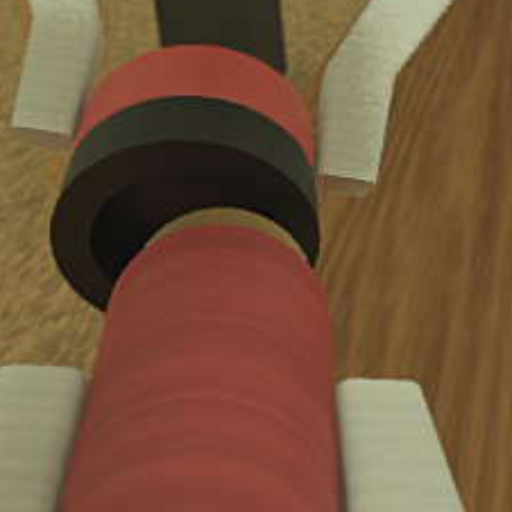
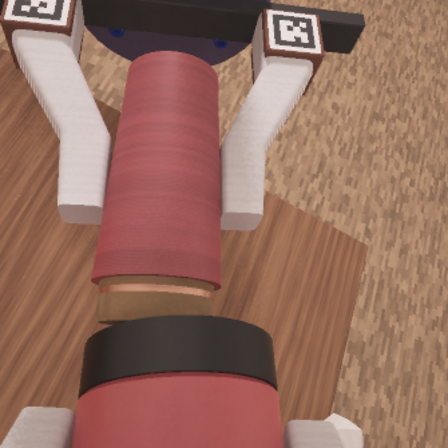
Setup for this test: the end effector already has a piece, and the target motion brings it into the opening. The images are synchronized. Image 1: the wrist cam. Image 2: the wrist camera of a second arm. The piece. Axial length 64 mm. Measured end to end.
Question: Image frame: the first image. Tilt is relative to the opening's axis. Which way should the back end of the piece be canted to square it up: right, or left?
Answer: It should be canted right.
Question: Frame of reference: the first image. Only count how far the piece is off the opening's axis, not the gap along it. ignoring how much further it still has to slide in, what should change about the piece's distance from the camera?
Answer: make it closer
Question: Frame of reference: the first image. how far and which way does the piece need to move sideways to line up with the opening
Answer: 5.8 mm left
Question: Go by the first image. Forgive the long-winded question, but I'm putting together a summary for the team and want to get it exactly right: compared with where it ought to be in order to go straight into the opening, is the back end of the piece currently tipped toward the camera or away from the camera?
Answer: Toward
